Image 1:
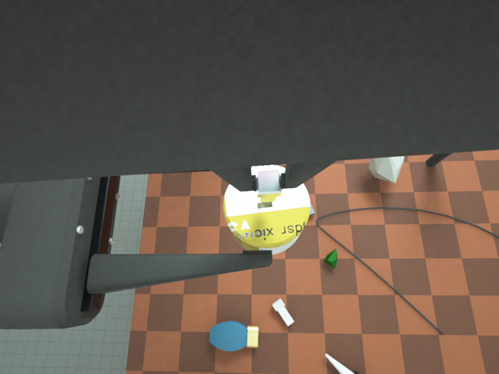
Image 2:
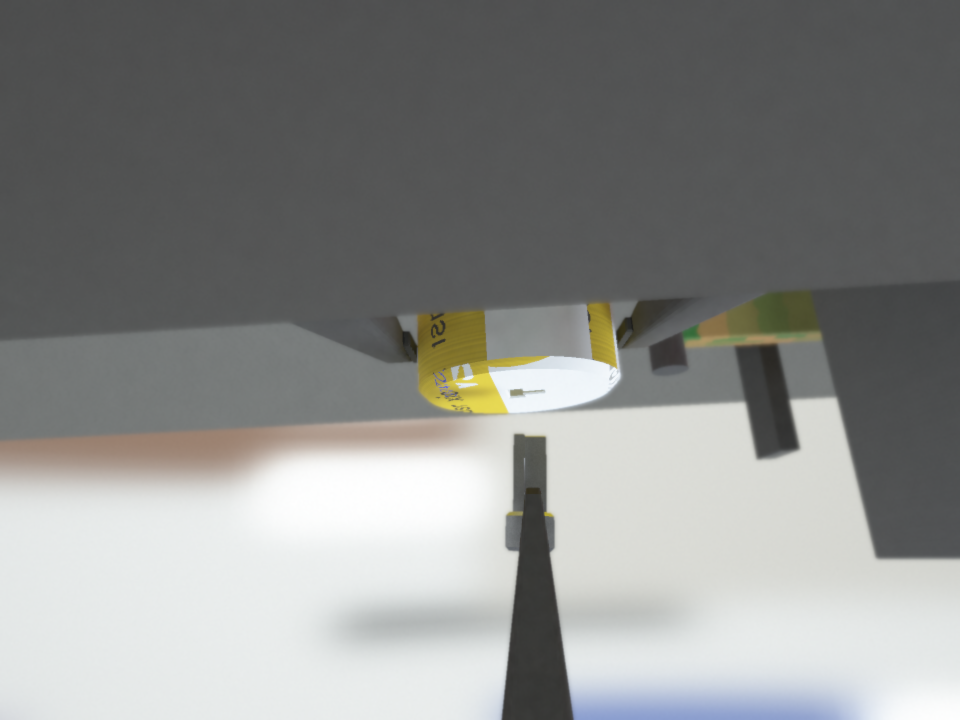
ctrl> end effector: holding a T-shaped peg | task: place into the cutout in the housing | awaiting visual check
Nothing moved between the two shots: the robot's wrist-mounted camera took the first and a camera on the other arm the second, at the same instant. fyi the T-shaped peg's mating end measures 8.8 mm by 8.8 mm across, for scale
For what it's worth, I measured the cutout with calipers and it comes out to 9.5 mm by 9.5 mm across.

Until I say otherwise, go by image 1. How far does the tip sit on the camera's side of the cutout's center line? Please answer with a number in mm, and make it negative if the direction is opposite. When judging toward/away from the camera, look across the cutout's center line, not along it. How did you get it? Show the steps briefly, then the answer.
Image 1: tip at (267, 194), cutout at (264, 200)
Image 2: tip at (530, 436), cutout at (526, 392)
Let g be the gap along the axis, d the offset away from image 1's camera, and s the offset to the right in image 1
s ≈ 1.9 mm
In image 1 it looks 3.6 mm out along the axis: 0.28 g + 0.96 d - 0.02 s = 3.6
In image 2 it looks 11.7 mm out along the axis: 0.97 g + 0.02 d + 0.23 s = 11.7
Solving: g = 11.6 mm, d = 0.4 mm
Final answer: -0.4
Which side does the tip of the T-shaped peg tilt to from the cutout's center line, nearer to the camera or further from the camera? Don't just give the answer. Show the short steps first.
If it were straight, the T-shaped peg would be seen about 17° from end-on
It's seen about 13° from end-on
Its back end leans 17 - 13 = 4° nearer to the camera, so its tip points further from the camera
Final answer: Further
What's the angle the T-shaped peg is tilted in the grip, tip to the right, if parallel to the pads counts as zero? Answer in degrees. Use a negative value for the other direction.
0
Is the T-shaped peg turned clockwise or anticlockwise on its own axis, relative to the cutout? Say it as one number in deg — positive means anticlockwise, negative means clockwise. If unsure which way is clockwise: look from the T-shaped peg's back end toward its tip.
-4
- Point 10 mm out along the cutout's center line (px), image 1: (264, 196)
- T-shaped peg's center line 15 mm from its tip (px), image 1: (268, 188)
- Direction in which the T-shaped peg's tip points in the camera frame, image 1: [0.04, 0.25, 0.97]
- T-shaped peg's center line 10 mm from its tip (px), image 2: (530, 473)
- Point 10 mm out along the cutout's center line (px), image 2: (528, 428)
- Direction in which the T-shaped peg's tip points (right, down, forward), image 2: [0.02, -0.96, 0.28]
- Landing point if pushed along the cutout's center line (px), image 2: (527, 394)
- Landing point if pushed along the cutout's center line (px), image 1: (267, 200)
